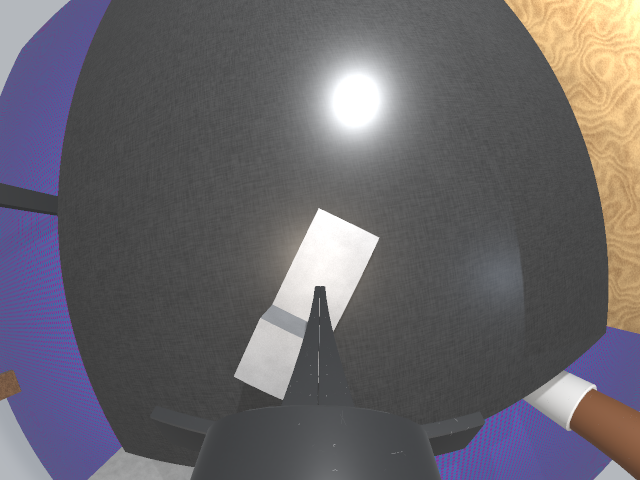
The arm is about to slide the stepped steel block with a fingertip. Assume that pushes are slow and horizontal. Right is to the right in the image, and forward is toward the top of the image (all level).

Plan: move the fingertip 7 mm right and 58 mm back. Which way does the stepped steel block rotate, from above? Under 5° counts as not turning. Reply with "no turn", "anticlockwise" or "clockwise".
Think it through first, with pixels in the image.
The push goes from (320, 288) to (329, 365).
In the image, it goes mostly down.
The center of mass is at (299, 327). Projected to the push's height, it's at (296, 335).
The push's line passes right of the center of mass.
Pushing down, right of the center of mass, turns it clockwise.
Answer: clockwise

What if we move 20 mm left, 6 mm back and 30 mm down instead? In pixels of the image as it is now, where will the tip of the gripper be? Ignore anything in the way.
(295, 290)

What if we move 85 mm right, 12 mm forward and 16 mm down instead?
(427, 266)

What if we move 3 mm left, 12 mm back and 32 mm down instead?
(316, 296)
